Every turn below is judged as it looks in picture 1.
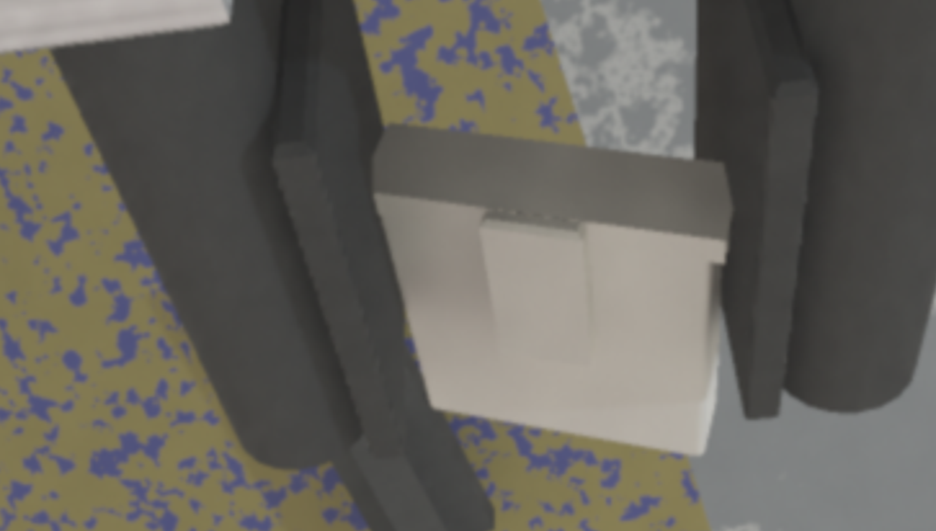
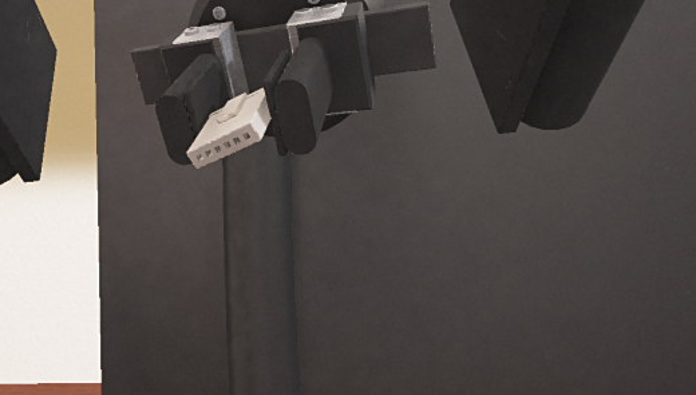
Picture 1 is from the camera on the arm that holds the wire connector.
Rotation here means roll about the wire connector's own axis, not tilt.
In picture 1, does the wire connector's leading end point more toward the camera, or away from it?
away
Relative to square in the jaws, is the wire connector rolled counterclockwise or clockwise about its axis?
clockwise
